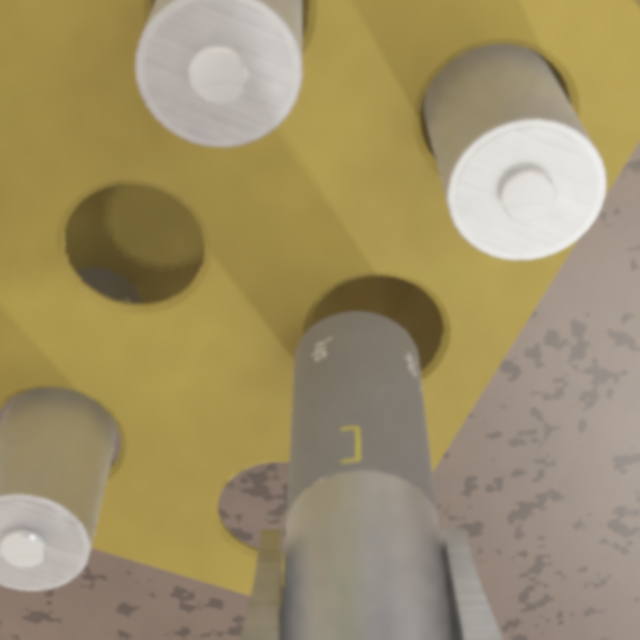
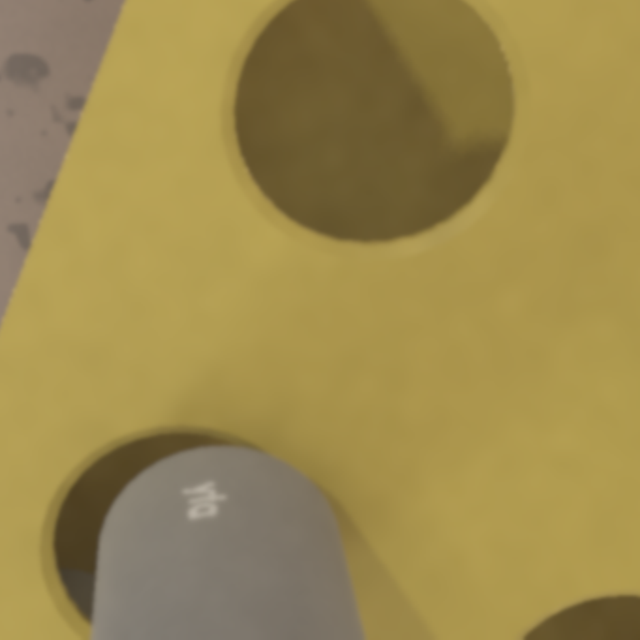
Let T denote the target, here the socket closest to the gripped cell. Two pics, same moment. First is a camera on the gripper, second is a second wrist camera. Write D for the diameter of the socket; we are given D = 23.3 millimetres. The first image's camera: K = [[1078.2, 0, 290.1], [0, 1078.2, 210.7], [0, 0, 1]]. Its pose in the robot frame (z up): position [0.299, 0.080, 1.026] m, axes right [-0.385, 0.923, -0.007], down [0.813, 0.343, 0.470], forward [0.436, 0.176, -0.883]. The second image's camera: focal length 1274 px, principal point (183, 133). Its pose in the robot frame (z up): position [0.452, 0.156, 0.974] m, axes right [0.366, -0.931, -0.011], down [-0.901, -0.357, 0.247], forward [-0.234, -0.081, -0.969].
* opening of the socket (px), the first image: (376, 335)
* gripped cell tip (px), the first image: (356, 362)
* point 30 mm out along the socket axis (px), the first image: (389, 451)
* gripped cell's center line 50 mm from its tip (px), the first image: (364, 593)
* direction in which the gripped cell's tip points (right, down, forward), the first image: [0.03, -0.47, 0.88]
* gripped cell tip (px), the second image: (220, 554)
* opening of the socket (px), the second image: (180, 553)
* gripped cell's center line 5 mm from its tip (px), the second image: (222, 588)
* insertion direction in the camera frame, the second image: [0.01, -0.25, 0.97]
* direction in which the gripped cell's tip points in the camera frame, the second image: [-0.02, -0.24, 0.97]
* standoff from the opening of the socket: 4.2 mm
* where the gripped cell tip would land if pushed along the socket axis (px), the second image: (219, 527)
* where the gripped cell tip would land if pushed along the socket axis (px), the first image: (355, 347)
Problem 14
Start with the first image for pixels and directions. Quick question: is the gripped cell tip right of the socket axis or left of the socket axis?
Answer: left
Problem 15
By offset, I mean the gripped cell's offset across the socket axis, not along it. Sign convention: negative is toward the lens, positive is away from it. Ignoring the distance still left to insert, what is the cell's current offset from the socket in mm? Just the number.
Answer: 2.2
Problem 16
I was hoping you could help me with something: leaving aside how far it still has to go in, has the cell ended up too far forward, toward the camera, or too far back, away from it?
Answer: back
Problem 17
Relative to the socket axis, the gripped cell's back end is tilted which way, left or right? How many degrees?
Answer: left, 2°
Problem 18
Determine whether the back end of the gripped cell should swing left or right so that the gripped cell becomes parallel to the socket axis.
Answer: right
